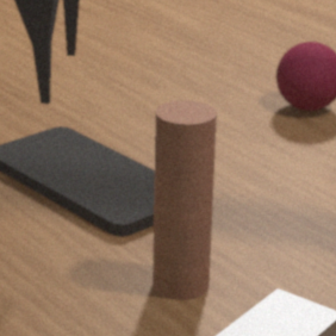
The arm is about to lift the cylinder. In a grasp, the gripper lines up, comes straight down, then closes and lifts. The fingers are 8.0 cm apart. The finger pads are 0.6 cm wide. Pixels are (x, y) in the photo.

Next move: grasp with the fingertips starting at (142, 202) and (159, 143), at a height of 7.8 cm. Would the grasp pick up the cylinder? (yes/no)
no
